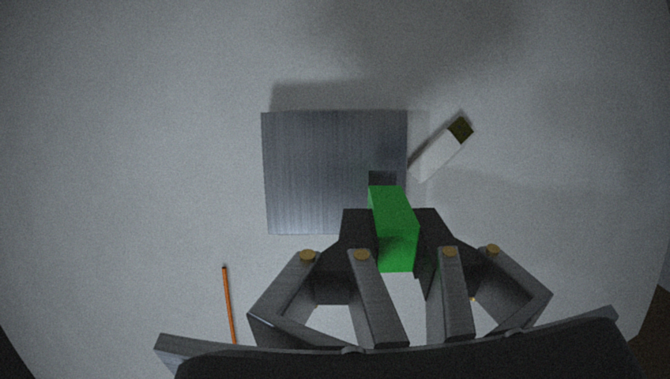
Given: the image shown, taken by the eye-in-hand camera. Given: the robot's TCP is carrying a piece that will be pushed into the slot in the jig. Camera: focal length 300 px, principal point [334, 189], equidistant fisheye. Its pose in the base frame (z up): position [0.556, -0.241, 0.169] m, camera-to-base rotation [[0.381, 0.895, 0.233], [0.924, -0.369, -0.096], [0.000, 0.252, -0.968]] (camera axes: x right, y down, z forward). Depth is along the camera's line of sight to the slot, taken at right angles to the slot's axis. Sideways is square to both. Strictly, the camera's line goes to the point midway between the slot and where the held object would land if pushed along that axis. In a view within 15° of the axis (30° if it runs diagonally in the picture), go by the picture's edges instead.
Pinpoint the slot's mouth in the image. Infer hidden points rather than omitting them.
[382, 189]
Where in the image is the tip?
[383, 205]
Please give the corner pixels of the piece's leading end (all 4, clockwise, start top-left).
[369, 186], [399, 186], [395, 222], [367, 223]
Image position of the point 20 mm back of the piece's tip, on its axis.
[390, 229]
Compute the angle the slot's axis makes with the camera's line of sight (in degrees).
17.1°
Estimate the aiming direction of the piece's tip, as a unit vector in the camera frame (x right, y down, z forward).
[0.01, -0.40, 0.91]
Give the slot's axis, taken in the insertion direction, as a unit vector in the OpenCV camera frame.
[0.00, -0.25, 0.97]
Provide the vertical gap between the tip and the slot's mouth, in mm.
29 mm
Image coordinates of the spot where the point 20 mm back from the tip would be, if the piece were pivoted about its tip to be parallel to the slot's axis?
[391, 221]
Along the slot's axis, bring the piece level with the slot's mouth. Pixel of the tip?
[374, 188]
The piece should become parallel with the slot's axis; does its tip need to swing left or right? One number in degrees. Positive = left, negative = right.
5.0
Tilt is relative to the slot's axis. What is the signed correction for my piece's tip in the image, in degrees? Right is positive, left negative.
-5.0°
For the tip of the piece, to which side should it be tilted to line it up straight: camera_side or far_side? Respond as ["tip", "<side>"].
["tip", "far_side"]
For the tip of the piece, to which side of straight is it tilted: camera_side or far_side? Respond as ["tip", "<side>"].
["tip", "camera_side"]
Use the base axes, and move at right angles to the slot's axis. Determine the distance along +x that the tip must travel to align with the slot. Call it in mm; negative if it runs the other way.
2
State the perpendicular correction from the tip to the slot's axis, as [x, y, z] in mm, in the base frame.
[1.8, 3.6, 0.0]
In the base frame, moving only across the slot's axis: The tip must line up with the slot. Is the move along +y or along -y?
+y
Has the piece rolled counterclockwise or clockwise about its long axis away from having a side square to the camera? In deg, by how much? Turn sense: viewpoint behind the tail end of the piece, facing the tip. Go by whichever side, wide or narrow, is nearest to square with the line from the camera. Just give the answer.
clockwise, 19.1°
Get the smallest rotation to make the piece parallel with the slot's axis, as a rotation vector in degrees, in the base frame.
[-4, -8, 0]
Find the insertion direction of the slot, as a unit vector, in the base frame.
[0.00, 0.00, -1.00]
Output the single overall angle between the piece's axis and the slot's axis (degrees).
9.3°
